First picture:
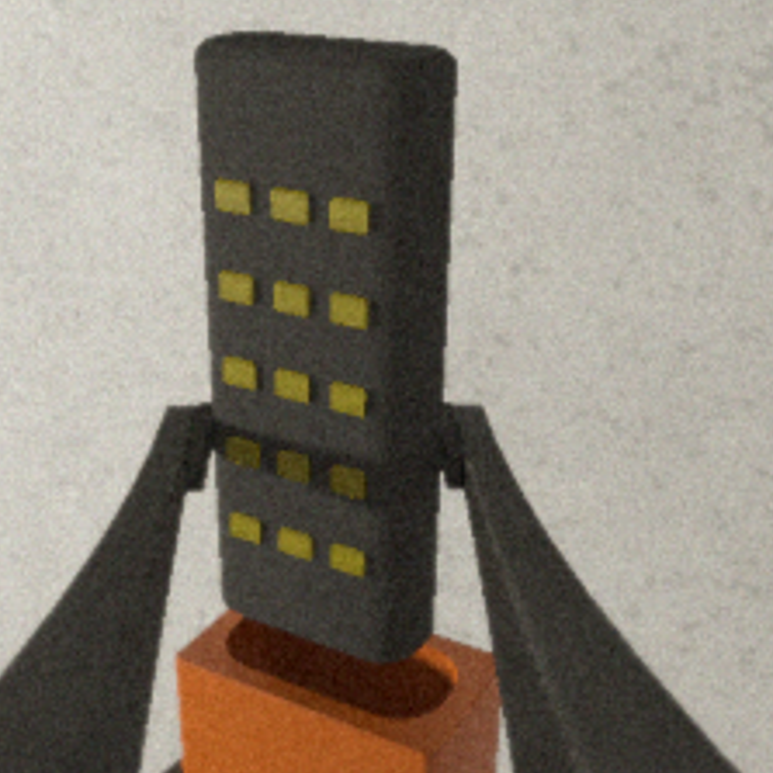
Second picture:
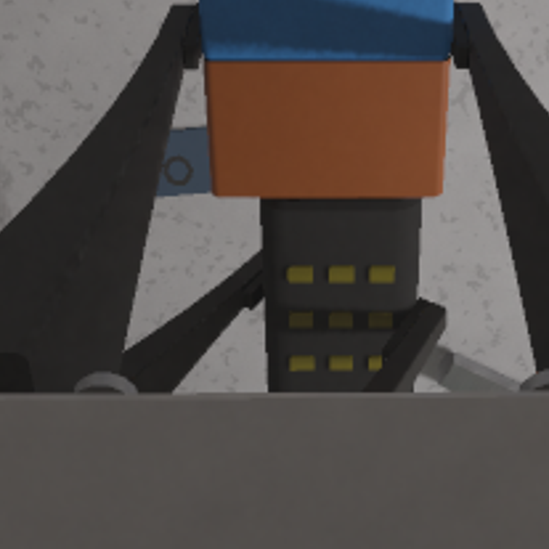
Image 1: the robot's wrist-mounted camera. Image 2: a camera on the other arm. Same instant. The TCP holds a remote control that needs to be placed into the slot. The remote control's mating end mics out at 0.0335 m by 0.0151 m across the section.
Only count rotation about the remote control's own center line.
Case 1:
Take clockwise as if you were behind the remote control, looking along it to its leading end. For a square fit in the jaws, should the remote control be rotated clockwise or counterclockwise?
Counterclockwise
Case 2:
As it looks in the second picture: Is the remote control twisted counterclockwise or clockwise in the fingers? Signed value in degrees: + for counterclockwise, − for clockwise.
31
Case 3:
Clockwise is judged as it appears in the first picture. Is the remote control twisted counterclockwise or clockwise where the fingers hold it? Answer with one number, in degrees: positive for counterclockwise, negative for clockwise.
-31
